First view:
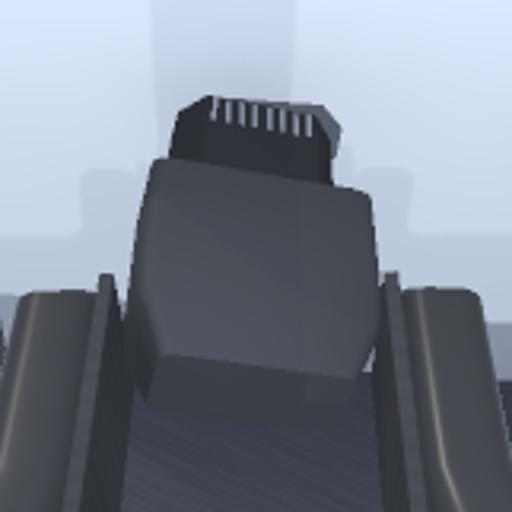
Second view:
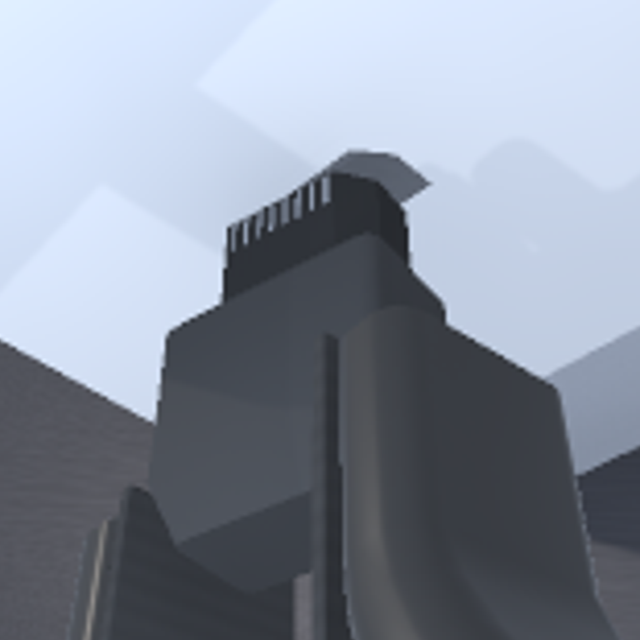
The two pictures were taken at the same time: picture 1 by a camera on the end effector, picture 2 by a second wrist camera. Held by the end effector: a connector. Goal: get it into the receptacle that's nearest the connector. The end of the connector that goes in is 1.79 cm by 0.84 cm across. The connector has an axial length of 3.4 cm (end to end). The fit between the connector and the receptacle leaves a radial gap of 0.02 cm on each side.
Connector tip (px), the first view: x=253, y=129
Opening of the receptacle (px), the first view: x=265, y=128
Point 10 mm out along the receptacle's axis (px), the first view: x=264, y=190
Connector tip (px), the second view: x=305, y=223
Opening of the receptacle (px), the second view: x=333, y=208
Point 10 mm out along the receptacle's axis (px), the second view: x=333, y=281
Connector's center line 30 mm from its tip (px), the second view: x=301, y=492
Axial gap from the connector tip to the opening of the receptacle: 2.9 mm
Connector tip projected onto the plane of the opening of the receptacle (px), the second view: x=305, y=203
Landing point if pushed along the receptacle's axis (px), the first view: x=253, y=112

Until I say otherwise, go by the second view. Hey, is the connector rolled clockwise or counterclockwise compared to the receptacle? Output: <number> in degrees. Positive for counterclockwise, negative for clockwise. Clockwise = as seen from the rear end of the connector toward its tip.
-9.0

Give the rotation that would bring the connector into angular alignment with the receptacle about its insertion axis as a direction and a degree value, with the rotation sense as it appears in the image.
anticlockwise 9.0 deg

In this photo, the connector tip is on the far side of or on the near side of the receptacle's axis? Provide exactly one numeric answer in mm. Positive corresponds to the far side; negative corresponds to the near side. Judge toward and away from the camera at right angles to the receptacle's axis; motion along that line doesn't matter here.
-0.6

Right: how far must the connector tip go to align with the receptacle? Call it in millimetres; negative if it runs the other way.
2.7

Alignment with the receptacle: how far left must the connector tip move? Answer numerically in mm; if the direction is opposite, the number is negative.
-2.7

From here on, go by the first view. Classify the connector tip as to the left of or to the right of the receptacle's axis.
Left
